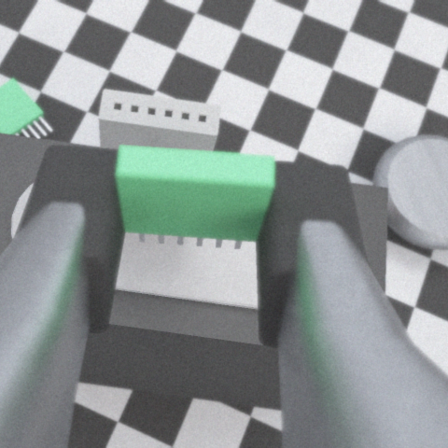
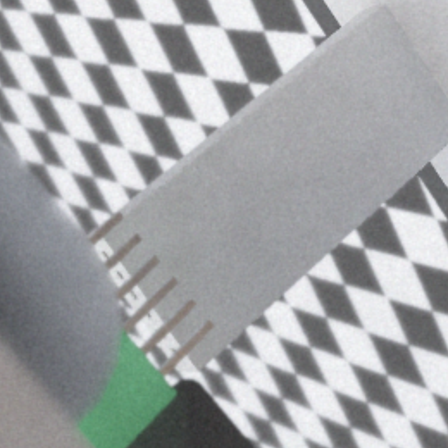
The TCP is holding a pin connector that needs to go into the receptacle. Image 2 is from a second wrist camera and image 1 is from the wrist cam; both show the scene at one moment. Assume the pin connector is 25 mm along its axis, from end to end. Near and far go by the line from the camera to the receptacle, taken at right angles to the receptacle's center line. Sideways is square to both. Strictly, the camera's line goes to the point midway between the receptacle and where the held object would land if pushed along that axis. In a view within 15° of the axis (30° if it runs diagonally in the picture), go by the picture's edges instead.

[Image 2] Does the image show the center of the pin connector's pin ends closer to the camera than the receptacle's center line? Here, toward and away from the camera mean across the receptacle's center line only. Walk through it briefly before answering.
Image 2: tip at [165, 269], receptacle at [140, 305]
Image 1: tip at [189, 242], receptacle at [160, 112]
Let g be the gap along the axis, d the offset away from image 2's camera, and s the offset downward in image 2
s ≈ -1.1 mm
In image 2 it looks -3.7 mm out along the axis: 0.94 g + 0.33 d = -3.7
In image 1 it looks -16.8 mm out along the axis: 0.48 g + 0.86 d - 0.2 s = -16.8
Solving: g = 3.7 mm, d = -21.9 mm
=> yes
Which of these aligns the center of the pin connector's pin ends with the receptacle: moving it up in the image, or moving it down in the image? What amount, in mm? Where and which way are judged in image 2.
down, 1.1 mm
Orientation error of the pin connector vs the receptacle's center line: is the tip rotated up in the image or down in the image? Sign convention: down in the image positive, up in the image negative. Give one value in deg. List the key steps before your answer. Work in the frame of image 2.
Tip at [165, 269]
10 mm back along its center line: [86, 346]
If it were straight, that would be at [82, 340]
The difference has a component of 7.6 px down in the image
At about 11.76 px/mm, that's 7.6 / 11.76 = 0.6 mm
Its back end leans asin(0.6 / 10) = 3° that way, so its tip points up in the image
=> -3
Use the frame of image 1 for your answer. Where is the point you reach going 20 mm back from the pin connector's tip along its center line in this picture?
[194, 182]
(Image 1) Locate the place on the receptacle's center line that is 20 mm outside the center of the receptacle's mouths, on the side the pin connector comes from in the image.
[168, 34]
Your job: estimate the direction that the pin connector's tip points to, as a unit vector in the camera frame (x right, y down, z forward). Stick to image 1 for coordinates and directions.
[0.01, 0.35, 0.94]
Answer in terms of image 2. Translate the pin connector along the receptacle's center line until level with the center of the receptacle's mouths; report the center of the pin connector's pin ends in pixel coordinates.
[194, 243]
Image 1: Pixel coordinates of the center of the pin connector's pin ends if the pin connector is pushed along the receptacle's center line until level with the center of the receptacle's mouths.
[187, 251]
